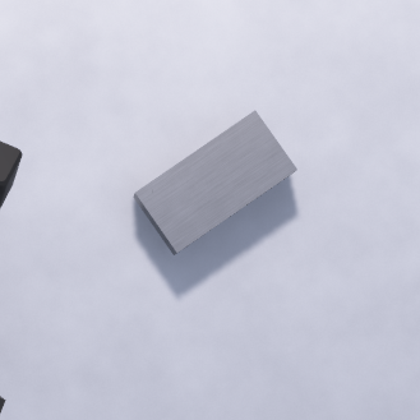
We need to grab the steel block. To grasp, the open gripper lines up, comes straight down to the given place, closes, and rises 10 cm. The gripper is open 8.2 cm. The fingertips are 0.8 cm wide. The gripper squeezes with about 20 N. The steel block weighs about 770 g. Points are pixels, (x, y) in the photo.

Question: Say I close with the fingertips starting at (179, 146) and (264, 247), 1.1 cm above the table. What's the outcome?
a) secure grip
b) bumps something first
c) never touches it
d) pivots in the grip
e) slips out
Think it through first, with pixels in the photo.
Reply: Way in: clear.
The fingers overlap it by 1.3 cm from their tips.
Width at the pads: 4.4 cm
Once gripped, the pads press on it head-on.
Weight: about 770 g
Center of mass: (214, 183), 0.2 cm horizontally from the middle of where it's gripped
The pads can hold that.
Answer: a
